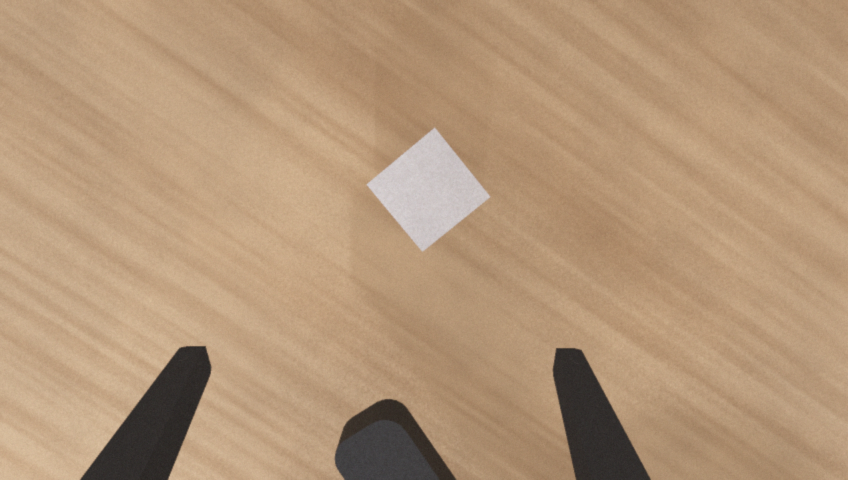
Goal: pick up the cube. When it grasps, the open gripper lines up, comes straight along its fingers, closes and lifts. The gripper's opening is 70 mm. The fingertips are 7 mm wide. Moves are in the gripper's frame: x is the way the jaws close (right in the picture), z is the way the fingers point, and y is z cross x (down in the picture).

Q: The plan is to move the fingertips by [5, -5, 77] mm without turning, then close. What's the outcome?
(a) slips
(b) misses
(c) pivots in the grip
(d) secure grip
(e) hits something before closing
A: d

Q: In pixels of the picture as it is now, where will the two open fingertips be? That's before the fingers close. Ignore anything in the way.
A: [299, 165] and [528, 165]

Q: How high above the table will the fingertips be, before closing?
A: 11 mm

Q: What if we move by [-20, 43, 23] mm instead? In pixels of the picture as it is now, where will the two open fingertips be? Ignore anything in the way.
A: [195, 408] and [448, 410]

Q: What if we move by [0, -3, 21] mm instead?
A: [235, 282] and [539, 283]

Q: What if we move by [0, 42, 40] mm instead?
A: [279, 363] and [514, 364]

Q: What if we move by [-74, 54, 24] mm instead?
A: [16, 433] and [258, 434]

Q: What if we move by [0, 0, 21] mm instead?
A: [237, 291] and [538, 292]

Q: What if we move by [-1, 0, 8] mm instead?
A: [218, 328] and [544, 330]
